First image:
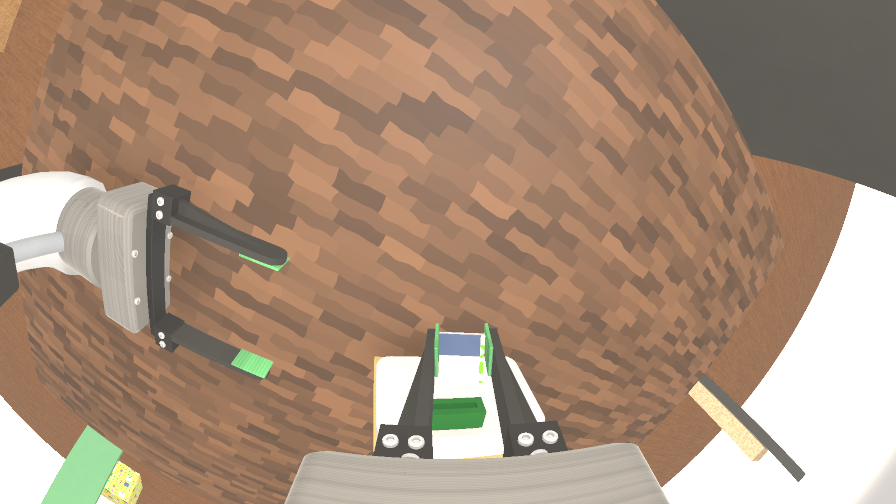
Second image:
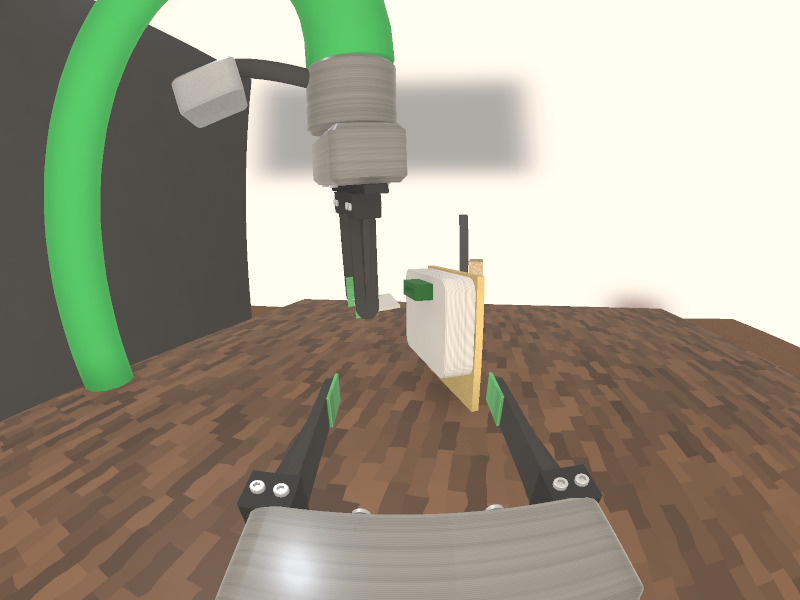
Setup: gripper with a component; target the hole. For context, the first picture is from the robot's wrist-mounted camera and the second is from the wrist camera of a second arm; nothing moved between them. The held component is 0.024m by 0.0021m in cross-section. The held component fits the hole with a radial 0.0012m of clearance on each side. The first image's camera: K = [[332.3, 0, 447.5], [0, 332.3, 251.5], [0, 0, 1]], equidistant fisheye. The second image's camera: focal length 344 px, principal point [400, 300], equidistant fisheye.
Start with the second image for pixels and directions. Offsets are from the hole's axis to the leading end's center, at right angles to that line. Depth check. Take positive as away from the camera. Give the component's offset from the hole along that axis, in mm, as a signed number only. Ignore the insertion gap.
+5
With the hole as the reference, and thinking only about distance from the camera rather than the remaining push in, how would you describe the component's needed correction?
Closer to the camera
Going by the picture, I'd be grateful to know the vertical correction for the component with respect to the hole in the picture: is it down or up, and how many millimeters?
Up, 8 mm
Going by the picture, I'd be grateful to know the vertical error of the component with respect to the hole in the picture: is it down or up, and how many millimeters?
Down, 8 mm
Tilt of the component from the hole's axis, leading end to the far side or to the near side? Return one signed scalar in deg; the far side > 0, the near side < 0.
5
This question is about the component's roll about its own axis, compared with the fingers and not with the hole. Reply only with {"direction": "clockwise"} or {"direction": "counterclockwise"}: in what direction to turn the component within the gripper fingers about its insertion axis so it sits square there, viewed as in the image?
{"direction": "counterclockwise"}
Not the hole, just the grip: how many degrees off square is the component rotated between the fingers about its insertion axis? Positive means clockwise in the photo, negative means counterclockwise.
5°
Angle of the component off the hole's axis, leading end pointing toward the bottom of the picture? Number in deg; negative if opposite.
-6
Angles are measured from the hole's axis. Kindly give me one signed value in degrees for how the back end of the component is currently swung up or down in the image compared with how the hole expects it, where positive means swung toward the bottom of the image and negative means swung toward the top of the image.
+6°
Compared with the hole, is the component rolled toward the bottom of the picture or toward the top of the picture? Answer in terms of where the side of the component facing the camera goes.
Down
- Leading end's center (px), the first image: [460, 381]
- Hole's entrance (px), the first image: [454, 405]
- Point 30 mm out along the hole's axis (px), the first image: [462, 365]
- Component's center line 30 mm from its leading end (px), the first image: [461, 336]
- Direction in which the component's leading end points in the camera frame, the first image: [0.00, 0.96, 0.27]
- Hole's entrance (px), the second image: [409, 289]
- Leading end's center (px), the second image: [394, 300]
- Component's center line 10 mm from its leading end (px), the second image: [383, 302]
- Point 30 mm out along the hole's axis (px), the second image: [372, 291]
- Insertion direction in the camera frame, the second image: [0.97, -0.06, 0.24]
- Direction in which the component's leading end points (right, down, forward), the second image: [0.93, -0.16, 0.33]
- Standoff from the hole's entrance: 11 mm
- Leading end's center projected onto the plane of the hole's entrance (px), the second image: [408, 299]
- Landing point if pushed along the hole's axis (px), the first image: [458, 395]
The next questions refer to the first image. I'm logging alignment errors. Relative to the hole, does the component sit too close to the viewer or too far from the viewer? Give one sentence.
It sits too far from the viewer.
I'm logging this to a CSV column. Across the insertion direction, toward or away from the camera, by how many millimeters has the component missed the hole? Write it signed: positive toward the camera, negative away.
-9
